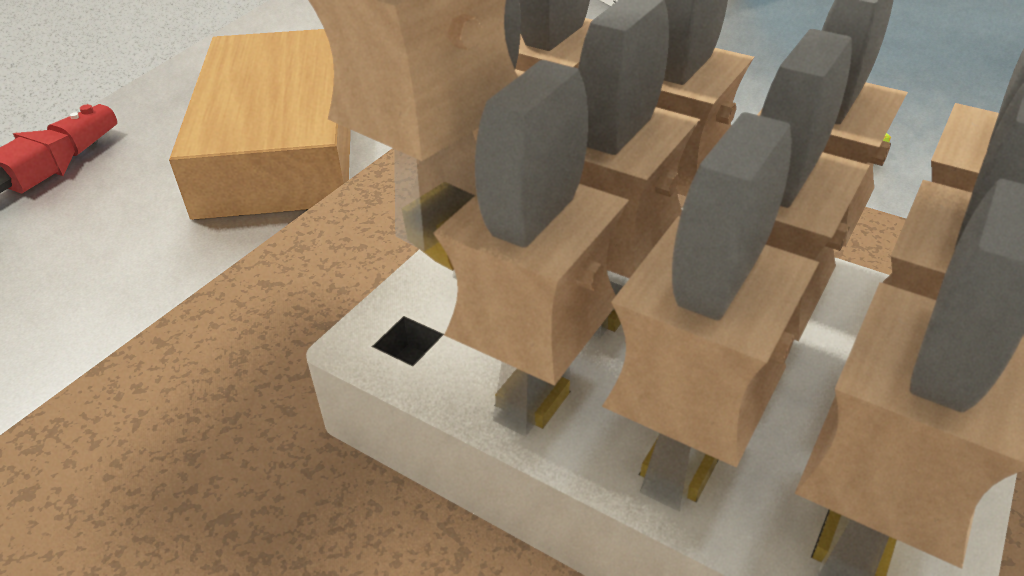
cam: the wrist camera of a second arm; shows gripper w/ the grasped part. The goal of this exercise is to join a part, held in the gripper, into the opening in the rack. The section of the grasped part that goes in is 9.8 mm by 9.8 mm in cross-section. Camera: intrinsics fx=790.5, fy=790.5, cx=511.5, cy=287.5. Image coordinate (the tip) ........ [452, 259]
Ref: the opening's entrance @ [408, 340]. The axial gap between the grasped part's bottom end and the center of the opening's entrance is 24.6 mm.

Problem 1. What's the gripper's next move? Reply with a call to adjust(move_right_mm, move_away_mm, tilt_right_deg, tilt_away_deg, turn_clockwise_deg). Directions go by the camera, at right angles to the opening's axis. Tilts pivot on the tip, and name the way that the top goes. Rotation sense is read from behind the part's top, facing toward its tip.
adjust(-9.7, 6.8, 3, -2, -10)
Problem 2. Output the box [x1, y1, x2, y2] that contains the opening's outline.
[371, 315, 444, 366]
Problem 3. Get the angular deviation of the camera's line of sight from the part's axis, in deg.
53°
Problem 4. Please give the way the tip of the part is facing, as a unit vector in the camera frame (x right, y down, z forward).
[0.08, 0.76, 0.64]
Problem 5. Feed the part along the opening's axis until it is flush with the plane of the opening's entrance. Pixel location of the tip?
[461, 359]
